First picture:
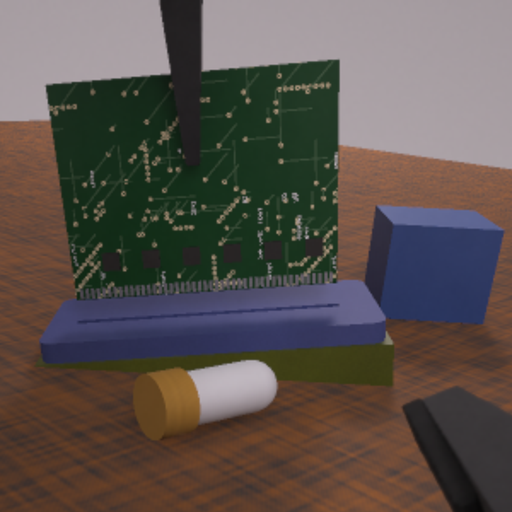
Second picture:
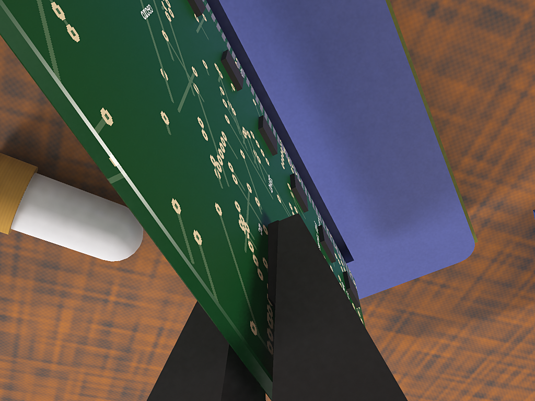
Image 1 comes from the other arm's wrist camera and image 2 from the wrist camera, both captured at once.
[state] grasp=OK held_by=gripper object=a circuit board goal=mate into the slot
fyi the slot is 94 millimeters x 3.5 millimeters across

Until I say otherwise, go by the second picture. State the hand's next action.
It's lined up and straight, so guide it straight in.
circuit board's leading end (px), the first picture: (205, 291)
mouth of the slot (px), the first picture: (206, 313)
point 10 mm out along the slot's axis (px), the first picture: (204, 286)
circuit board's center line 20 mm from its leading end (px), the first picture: (201, 233)
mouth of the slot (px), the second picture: (269, 114)
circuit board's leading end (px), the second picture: (270, 129)
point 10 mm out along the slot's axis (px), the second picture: (270, 131)
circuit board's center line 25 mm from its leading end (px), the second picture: (271, 184)
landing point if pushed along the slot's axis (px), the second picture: (270, 115)
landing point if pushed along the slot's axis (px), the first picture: (207, 313)
